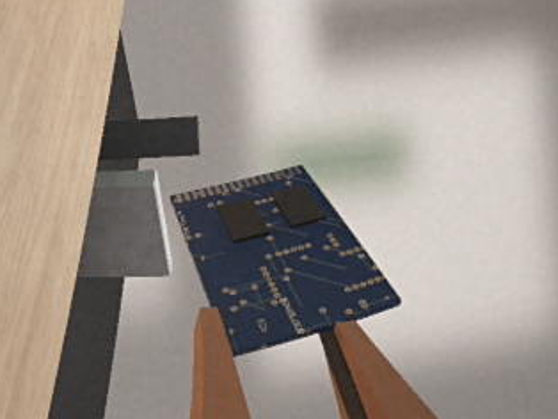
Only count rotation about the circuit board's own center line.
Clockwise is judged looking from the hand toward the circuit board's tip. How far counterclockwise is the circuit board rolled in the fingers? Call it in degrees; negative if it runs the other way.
+12.5
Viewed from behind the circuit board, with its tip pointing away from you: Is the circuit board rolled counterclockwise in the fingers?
yes
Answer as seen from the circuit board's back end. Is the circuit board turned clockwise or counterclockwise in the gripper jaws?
counterclockwise
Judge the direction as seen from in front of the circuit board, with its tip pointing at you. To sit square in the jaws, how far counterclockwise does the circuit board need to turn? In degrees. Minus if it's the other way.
+12.5
